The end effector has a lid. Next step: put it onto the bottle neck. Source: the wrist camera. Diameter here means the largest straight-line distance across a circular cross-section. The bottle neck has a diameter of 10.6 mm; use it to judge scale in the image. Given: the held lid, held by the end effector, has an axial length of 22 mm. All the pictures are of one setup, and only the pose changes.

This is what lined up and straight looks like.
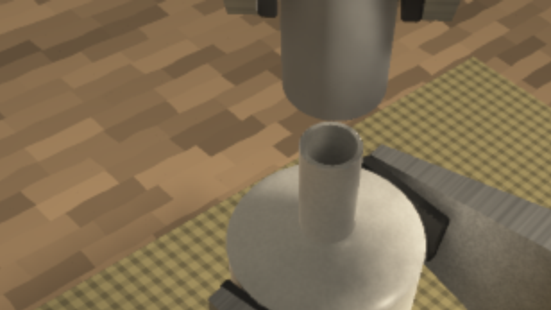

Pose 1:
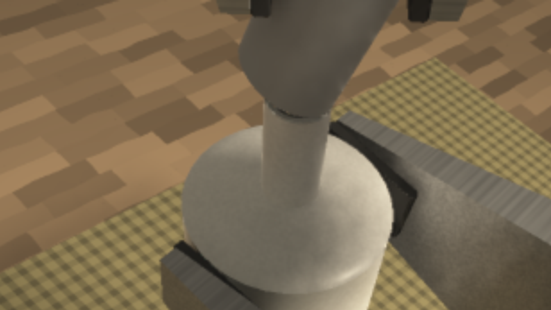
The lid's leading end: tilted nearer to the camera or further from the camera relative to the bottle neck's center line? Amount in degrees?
nearer, 2°

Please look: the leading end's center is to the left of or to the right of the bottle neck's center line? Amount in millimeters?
left, 2 mm

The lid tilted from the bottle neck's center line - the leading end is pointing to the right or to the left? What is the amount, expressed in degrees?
left, 21°
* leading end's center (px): [287, 75]
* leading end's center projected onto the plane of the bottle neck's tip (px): [285, 101]

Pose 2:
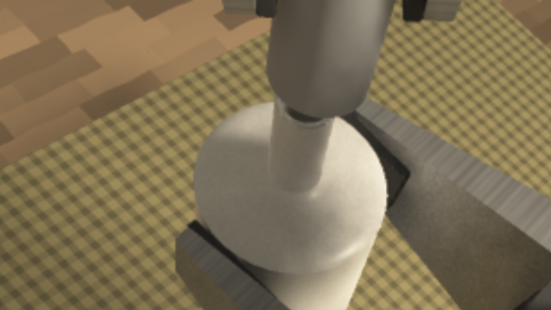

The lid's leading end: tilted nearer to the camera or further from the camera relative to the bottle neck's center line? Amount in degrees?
nearer, 4°

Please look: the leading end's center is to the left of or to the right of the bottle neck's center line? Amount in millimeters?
right, 1 mm

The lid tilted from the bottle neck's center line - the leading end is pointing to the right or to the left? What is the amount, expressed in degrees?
left, 1°
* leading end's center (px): [318, 76]
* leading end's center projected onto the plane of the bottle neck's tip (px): [307, 133]

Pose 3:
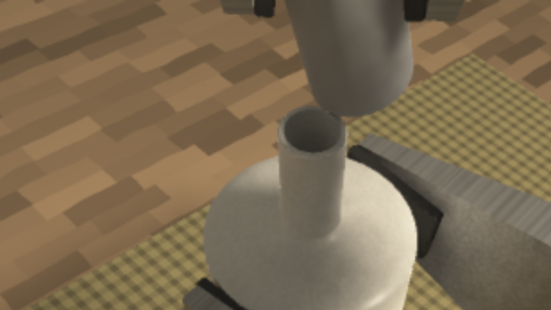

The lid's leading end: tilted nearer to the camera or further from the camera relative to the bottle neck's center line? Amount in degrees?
further, 7°

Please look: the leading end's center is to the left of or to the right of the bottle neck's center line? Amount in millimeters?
right, 7 mm

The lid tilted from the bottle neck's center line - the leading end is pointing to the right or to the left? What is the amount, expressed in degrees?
right, 13°
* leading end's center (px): [360, 74]
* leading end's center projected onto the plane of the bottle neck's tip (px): [358, 100]

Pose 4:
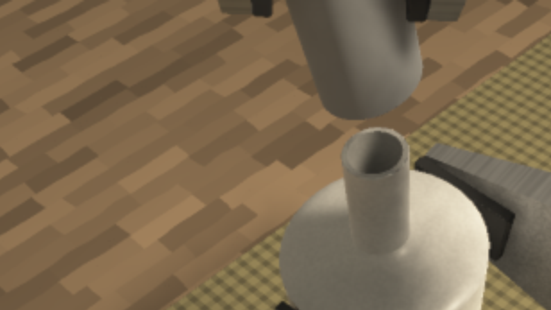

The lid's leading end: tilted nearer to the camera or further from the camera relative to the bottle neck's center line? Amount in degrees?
nearer, 1°

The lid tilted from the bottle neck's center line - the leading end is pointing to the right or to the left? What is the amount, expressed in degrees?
right, 9°
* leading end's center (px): [370, 80]
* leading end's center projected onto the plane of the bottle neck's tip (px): [373, 125]

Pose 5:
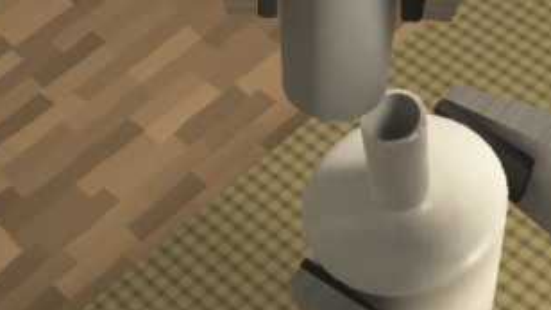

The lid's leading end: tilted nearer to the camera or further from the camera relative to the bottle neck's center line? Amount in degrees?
nearer, 7°

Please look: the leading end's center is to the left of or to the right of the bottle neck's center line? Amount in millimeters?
left, 8 mm

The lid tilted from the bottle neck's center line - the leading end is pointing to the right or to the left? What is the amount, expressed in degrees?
left, 13°
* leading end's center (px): [334, 83]
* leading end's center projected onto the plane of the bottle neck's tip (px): [342, 123]

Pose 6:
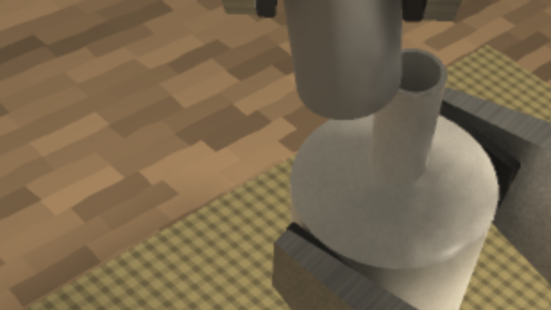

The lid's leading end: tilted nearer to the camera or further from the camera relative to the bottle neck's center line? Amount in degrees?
further, 2°

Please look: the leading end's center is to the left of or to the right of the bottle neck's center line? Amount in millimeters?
left, 10 mm

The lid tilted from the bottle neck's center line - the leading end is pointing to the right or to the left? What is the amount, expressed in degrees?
right, 7°
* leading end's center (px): [348, 81]
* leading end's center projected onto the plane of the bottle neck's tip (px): [347, 97]

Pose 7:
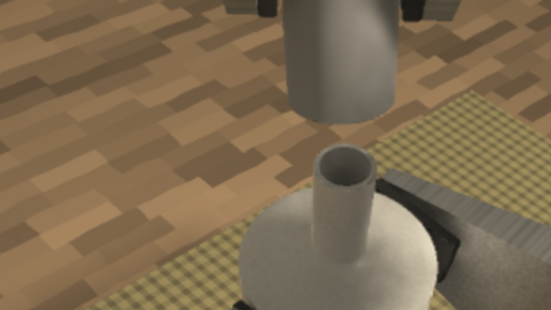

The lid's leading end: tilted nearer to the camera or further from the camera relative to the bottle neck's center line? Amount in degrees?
nearer, 14°

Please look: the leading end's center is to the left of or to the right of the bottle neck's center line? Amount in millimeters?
left, 1 mm

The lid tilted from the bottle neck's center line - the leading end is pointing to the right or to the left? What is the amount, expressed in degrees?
right, 4°
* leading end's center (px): [341, 100]
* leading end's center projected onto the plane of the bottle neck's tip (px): [336, 174]
